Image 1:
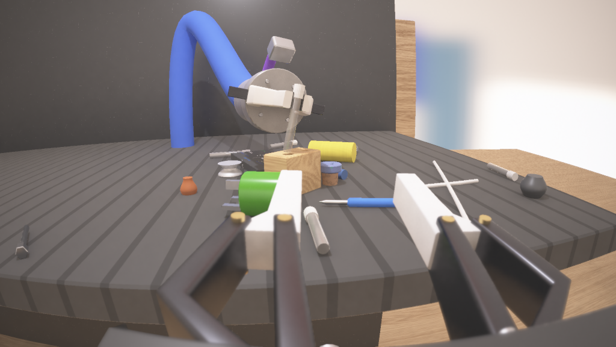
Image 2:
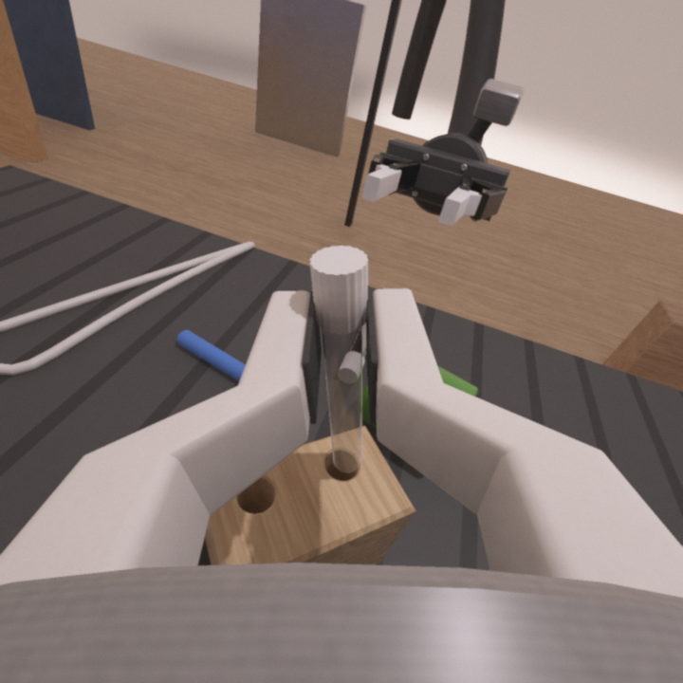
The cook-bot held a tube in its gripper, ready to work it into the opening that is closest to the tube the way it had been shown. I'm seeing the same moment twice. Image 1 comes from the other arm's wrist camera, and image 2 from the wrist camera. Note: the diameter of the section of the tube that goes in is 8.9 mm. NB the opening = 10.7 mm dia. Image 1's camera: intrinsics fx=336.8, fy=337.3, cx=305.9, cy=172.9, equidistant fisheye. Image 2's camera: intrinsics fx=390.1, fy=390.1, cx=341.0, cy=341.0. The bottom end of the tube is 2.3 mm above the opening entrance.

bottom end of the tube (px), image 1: (286, 151)
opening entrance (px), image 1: (288, 154)
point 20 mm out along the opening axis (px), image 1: (287, 134)
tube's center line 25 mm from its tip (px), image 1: (291, 127)
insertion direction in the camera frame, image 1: [0.01, 0.97, 0.23]
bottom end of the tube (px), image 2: (347, 461)
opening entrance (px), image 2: (341, 464)
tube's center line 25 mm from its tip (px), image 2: (345, 409)
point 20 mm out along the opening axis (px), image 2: (355, 426)
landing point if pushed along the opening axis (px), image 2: (346, 464)
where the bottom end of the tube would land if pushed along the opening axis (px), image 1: (286, 154)
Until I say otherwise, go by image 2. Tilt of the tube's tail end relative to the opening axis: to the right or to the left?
left
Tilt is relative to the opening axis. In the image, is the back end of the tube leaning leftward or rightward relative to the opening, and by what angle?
Leftward, 12°
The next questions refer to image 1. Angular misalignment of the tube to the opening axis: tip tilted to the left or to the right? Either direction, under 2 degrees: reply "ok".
left
